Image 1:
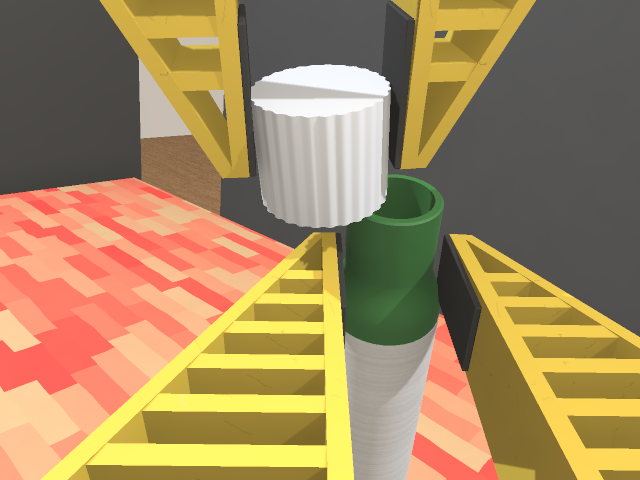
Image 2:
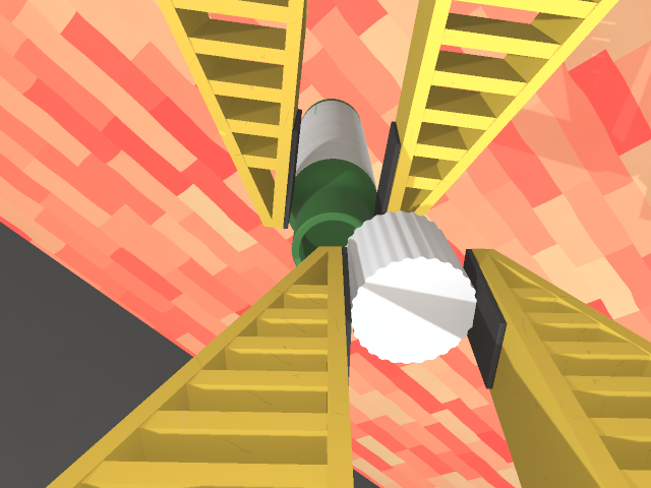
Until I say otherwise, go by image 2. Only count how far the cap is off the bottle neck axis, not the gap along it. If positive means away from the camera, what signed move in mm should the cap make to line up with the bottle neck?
-3 mm
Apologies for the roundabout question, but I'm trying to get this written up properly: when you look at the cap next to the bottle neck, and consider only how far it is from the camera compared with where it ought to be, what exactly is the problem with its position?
It's too far from the camera
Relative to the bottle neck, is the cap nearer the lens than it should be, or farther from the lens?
Farther
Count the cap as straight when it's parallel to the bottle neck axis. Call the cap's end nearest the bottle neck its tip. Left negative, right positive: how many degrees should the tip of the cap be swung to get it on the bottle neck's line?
3°
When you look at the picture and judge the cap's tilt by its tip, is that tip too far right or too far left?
The tip is too far left.
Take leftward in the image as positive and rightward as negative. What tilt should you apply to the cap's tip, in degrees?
-3°
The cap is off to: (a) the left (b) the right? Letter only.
b
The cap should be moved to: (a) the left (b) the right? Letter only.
a
